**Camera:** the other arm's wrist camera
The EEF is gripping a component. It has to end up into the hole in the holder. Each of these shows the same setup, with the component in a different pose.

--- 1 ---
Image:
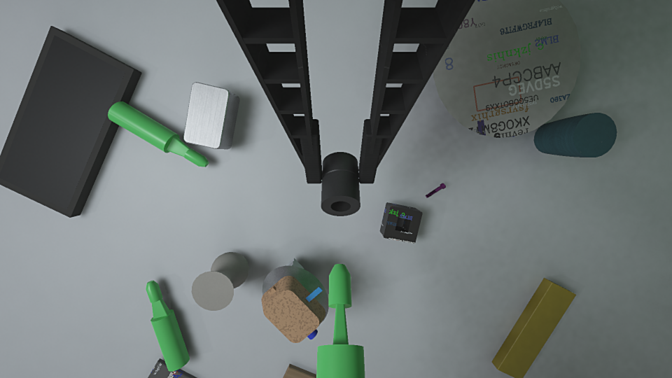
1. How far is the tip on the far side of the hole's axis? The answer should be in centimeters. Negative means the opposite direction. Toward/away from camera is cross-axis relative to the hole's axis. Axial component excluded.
+0.46
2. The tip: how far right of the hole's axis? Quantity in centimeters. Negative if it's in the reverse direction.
-0.06
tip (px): [339, 265]

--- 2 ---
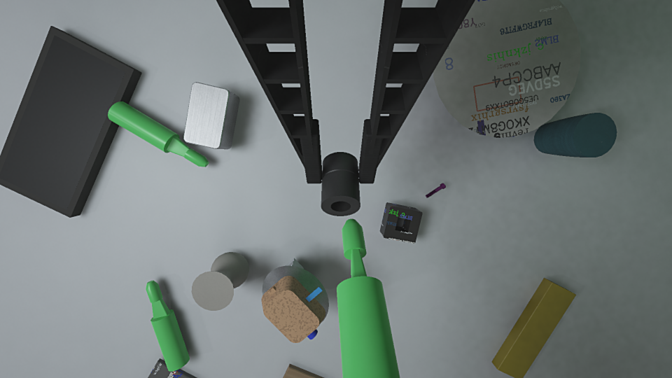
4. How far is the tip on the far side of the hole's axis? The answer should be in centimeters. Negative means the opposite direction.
-0.12
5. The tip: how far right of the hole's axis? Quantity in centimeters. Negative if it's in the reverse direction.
+0.45
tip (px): [351, 222]

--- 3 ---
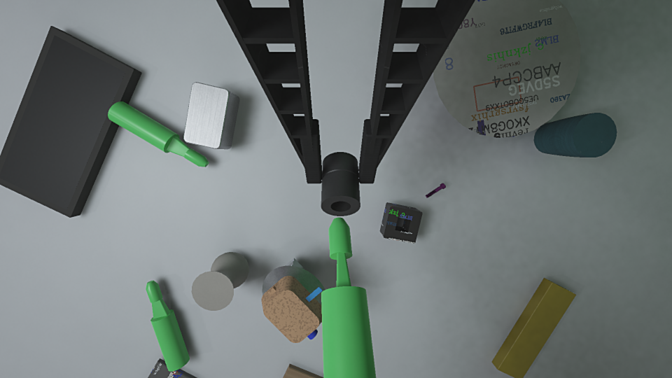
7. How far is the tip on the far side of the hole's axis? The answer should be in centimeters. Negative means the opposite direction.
-0.41
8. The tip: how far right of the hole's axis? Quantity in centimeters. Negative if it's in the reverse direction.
-0.10
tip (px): [338, 219]

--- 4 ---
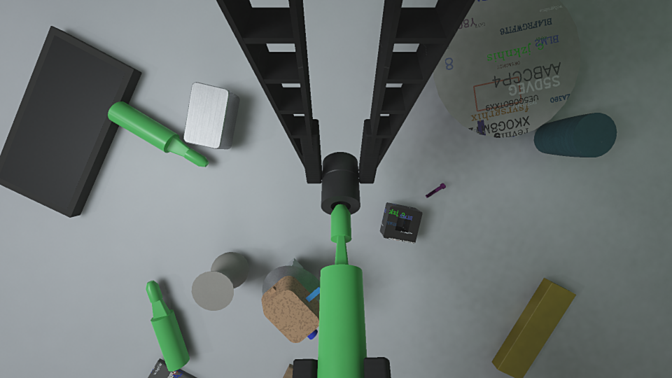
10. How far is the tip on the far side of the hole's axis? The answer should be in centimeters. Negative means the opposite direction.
0.00
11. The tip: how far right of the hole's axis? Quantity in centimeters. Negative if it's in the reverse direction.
0.00
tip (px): [340, 206]
